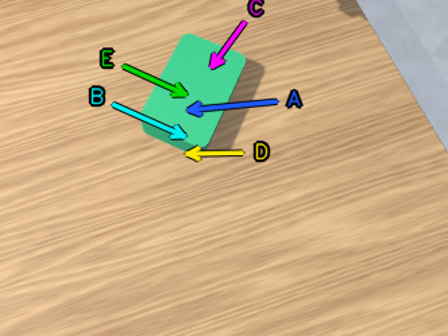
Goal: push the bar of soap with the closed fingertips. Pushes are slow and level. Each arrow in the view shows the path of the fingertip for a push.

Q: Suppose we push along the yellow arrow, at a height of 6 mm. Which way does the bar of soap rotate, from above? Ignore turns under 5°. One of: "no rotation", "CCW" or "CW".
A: CW
